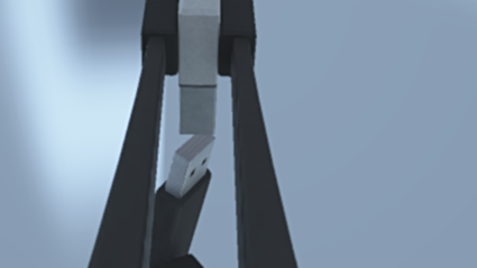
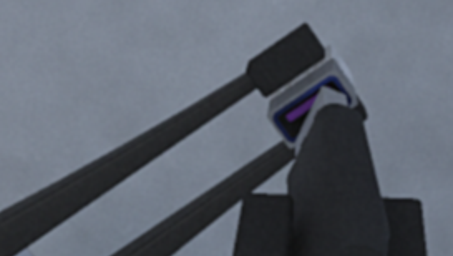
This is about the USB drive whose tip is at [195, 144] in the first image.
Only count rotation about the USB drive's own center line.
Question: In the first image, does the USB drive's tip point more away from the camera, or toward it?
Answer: toward
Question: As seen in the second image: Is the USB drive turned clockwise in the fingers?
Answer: yes
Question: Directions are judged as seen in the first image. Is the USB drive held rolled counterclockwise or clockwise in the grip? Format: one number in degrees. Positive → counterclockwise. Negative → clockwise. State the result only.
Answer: +23
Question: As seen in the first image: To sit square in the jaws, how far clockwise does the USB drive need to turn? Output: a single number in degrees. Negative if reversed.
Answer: +23
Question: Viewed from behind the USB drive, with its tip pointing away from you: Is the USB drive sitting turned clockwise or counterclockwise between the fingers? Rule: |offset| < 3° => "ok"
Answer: clockwise
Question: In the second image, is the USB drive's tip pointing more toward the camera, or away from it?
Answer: away
